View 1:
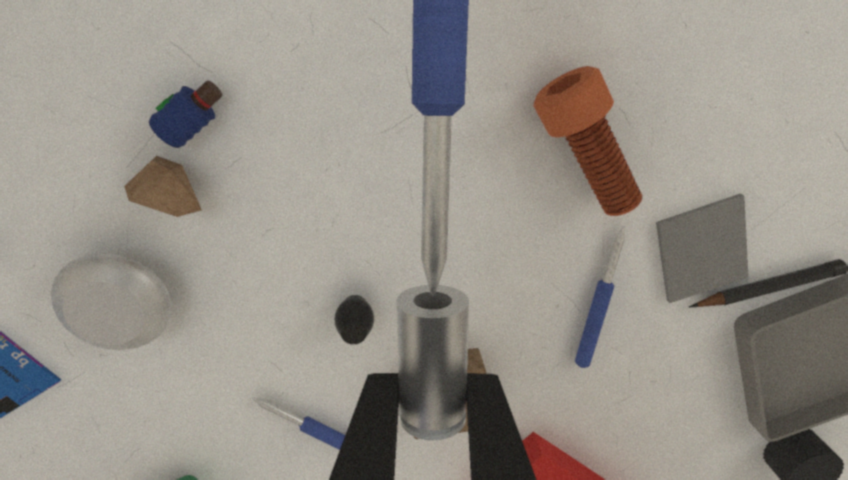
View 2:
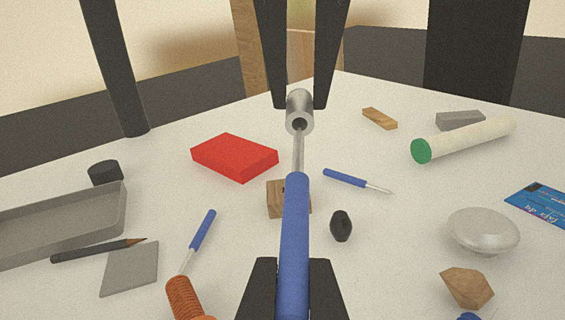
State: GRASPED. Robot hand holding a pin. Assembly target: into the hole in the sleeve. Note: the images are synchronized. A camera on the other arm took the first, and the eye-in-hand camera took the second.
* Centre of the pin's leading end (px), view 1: [432, 295]
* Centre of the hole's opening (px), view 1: [432, 300]
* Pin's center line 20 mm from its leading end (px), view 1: [435, 190]
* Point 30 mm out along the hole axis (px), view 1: [432, 138]
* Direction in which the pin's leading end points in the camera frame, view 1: [-0.02, 0.97, 0.25]
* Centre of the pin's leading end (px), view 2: [299, 127]
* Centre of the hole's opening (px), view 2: [299, 124]
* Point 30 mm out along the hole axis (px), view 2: [299, 161]
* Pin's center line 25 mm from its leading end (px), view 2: [297, 163]
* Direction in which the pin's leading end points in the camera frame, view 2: [0.06, -0.64, 0.77]
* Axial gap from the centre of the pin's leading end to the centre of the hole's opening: 0.2 mm
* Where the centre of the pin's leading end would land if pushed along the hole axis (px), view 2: [299, 127]
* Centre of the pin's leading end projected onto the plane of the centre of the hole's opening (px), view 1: [432, 296]
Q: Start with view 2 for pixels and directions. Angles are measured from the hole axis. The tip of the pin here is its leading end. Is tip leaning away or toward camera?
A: toward
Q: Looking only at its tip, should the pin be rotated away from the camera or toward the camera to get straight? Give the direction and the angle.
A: Away from the camera, 5.8°
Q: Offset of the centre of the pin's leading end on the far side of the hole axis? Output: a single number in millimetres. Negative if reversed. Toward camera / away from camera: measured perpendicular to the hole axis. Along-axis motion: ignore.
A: 1.6
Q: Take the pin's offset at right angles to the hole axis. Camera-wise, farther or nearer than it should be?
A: Farther
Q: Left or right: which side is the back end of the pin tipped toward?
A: Left
